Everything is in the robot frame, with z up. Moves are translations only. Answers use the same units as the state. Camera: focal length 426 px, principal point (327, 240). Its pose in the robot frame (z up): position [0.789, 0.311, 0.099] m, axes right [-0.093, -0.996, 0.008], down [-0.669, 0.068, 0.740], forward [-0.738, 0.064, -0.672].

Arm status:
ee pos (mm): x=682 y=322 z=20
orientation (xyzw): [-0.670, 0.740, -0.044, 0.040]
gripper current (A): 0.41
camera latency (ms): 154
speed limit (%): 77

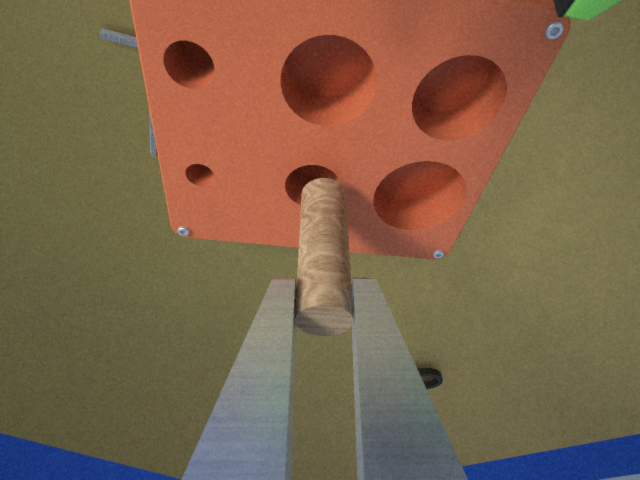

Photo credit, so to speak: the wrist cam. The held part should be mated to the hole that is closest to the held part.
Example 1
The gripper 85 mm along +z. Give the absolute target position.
x=682 y=322 z=105
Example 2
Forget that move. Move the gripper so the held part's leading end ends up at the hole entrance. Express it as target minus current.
x=-1 y=5 z=-6
